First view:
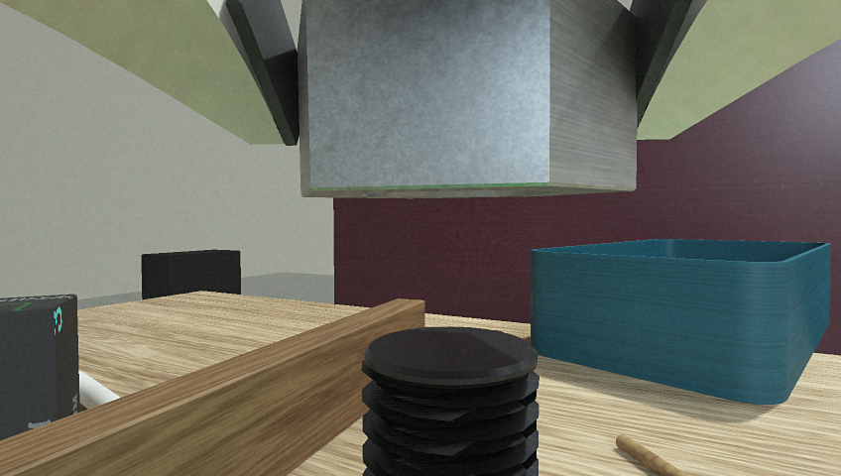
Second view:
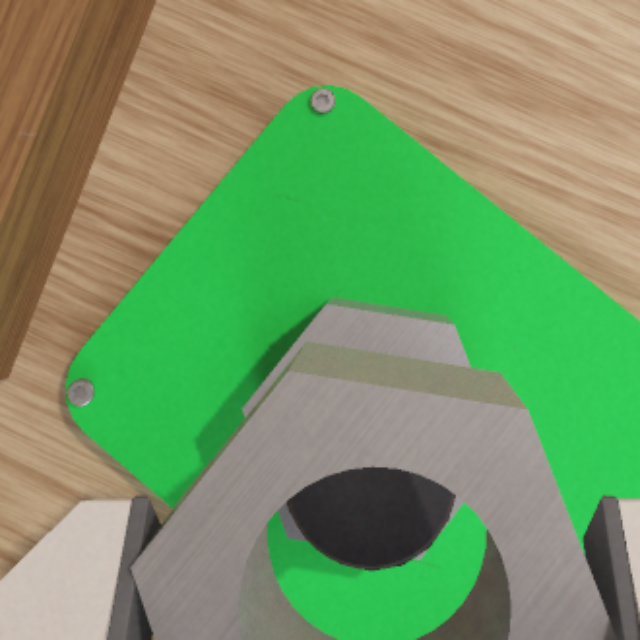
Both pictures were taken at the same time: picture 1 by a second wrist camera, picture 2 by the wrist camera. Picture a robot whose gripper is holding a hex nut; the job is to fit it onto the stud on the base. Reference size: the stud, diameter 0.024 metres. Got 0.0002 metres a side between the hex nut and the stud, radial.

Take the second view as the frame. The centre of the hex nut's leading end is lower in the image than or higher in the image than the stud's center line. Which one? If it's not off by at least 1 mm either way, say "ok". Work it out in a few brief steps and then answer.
Leading end at [376, 530], stud at [371, 479]
Gap along the axis ≈ 20.2 mm
Pushed straight on, it lands at [376, 483]
Its miss has a component of 4.0 px toward the bottom of the picture
Scale that way ≈ 7.86 px/mm
Offset = 4.0 / 7.86 = 0.5 mm
Answer: ok

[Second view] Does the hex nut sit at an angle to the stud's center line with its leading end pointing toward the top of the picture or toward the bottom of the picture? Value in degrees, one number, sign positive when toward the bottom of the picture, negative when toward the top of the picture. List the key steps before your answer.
Leading end at [376, 530]
20 mm back along its center line: [374, 606]
If it were straight, that would be at [376, 599]
The difference has a component of 6.3 px toward the bottom of the picture
At about 11.79 px/mm, that's 6.3 / 11.79 = 0.5 mm
Its rear end leans asin(0.5 / 20) = 1° that way, so its leading end points toward the top of the picture
Answer: -1
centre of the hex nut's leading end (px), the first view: [455, 194]
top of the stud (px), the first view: [450, 345]
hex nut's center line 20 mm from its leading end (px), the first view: [454, 39]
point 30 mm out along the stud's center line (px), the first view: [449, 120]
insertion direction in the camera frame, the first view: [0.00, 1.00, 0.03]
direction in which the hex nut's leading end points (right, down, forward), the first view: [0.01, 1.00, 0.06]
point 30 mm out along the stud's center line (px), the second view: [369, 555]
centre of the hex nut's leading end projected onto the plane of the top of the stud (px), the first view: [455, 346]

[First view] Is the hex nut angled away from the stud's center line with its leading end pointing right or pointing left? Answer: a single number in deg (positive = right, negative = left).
0

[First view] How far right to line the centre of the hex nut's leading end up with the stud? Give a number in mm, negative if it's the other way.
-0.7

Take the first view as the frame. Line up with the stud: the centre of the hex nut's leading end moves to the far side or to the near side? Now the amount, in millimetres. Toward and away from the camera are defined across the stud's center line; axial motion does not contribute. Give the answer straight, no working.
far side, 0.5 mm
